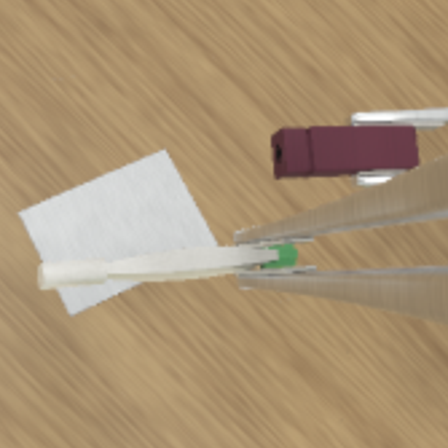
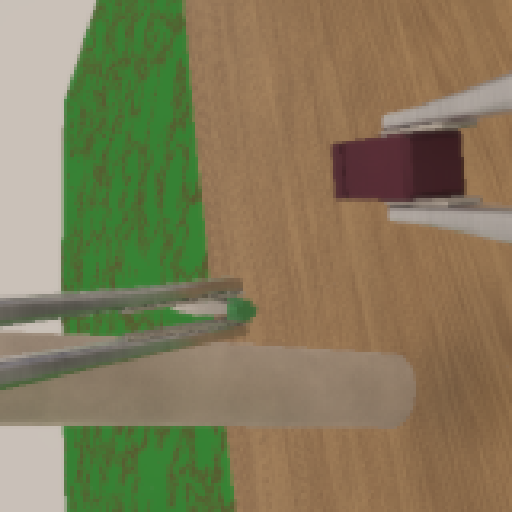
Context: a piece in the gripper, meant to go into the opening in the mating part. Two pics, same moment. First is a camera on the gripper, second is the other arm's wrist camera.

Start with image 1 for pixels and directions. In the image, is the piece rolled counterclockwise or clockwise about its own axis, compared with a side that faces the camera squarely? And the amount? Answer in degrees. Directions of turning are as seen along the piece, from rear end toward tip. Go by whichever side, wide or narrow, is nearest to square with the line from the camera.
Unclear from this view: probably between 5° clockwise and 55° counterclockwise. A closer look or another angle would help.
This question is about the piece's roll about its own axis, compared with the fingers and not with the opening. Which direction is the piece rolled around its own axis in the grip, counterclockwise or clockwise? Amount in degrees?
Can't tell exactly from this view: somewhere between 18° clockwise and 17° counterclockwise. A closer look or another angle would help.
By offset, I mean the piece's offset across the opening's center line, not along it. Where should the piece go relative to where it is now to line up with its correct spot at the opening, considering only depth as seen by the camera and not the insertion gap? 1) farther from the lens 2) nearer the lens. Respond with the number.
1
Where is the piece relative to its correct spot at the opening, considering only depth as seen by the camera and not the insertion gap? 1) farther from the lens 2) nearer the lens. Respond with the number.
2
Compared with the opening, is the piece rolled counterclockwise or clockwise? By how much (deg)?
Can't tell exactly from this view: somewhere between 21° clockwise and 14° counterclockwise. A closer look or another angle would help.
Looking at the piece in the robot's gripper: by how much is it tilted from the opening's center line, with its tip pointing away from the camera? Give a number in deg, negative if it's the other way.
+9
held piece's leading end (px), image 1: [293, 255]
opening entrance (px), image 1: [278, 153]
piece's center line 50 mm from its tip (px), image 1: [62, 274]
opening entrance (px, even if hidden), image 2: [359, 169]
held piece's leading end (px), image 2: [246, 310]
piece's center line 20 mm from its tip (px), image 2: [210, 304]
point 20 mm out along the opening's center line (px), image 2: [327, 172]
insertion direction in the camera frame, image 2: [0.28, 0.00, -0.96]
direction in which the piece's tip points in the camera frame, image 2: [0.43, -0.03, -0.90]
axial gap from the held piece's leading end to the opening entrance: 6.0 mm
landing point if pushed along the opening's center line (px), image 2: [254, 314]
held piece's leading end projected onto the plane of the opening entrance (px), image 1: [319, 253]
